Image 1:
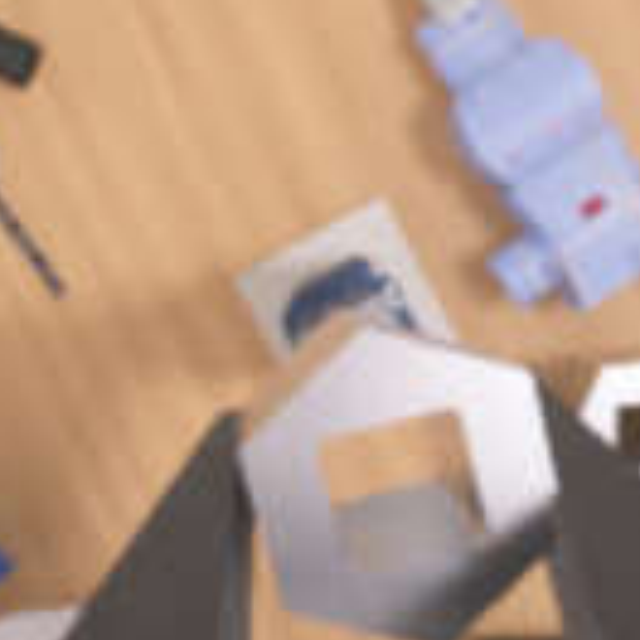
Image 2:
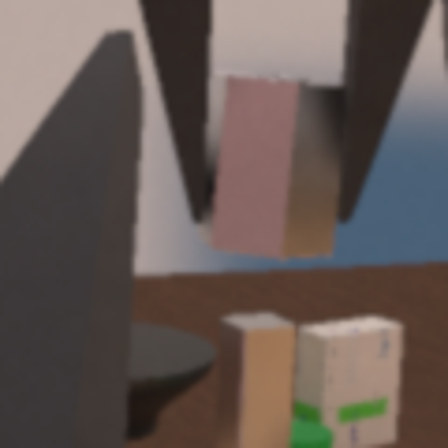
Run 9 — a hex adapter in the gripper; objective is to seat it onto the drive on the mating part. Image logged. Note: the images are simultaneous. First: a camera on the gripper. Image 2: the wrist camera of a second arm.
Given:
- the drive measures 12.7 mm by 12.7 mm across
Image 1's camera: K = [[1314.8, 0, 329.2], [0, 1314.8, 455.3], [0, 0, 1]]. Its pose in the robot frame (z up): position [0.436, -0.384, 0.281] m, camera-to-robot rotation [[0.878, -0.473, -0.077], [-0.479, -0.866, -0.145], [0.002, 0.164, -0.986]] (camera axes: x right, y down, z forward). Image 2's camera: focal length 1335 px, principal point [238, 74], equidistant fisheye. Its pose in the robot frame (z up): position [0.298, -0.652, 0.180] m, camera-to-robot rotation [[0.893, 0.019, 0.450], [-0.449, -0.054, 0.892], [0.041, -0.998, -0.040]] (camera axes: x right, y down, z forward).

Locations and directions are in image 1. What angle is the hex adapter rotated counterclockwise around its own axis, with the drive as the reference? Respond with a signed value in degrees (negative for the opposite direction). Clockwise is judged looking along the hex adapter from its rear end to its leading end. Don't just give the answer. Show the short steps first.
Across its leading end, its midline runs from [259, 466] to [479, 408]
Matched to the drive, that would run from [270, 491] to [469, 382]
So it's rolled about 14° clockwise
=> -14
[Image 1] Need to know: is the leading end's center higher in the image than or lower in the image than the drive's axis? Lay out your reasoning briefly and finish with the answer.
Leading end at [369, 437], drive at [361, 360]
Gap along the axis ≈ 18.0 mm
Pushed straight on, it lands at [364, 416]
Its miss has a component of 55.2 px down in the image
Scale that way ≈ 7.8 px/mm
Offset = 55.2 / 7.8 = 7.1 mm
=> Lower
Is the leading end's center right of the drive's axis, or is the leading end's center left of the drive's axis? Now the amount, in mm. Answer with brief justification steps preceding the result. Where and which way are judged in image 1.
Leading end at [369, 437], drive at [361, 360]
Gap along the axis ≈ 18.0 mm
Pushed straight on, it lands at [364, 416]
Its miss has a component of 4.2 px right
Scale that way ≈ 7.84 px/mm
Offset = 4.2 / 7.84 = 0.5 mm
=> Right, 0.5 mm
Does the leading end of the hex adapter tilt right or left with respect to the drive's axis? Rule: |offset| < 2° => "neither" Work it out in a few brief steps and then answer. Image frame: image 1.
Leading end at [369, 437]
30 mm back along its center line: [398, 483]
If it were straight, that would be at [379, 486]
The difference has a component of 18.0 px right
At about 10.88 px/mm, that's 18.0 / 10.88 = 1.7 mm
Its rear end leans asin(1.7 / 30) = 3° that way, so its leading end points left
=> Left
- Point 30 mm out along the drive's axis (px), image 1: [368, 387]
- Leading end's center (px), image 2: [263, 246]
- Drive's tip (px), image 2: [258, 321]
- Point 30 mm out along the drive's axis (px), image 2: [263, 185]
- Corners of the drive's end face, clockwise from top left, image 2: [219, 317], [270, 313], [297, 325], [245, 329]
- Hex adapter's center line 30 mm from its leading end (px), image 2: [277, 105]
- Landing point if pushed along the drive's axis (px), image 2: [259, 328]
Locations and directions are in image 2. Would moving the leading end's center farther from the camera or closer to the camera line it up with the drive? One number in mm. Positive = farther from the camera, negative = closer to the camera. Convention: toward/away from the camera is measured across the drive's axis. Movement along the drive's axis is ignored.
+7.1
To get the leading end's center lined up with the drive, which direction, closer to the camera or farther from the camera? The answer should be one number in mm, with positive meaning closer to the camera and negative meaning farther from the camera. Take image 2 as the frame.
-7.1
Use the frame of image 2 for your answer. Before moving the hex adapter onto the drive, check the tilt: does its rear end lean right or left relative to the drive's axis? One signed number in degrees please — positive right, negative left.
+3
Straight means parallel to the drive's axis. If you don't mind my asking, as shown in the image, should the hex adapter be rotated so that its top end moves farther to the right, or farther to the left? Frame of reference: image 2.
Its top end should move 3° farther to the left.
